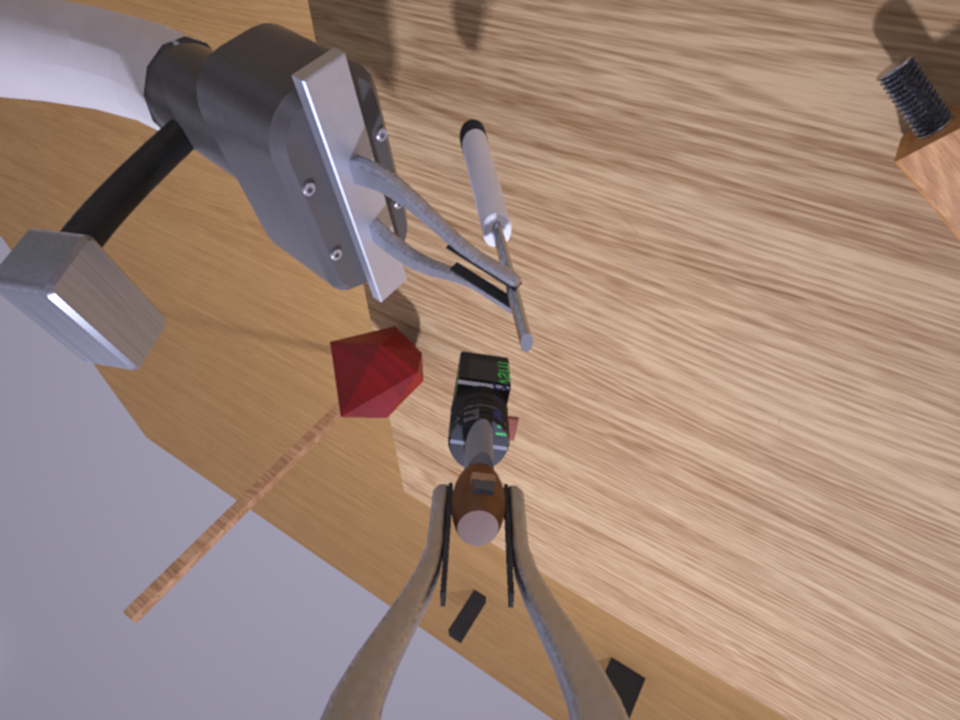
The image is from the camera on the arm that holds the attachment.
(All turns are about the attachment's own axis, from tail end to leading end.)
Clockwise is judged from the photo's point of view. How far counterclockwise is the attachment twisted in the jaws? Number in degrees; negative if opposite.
-8
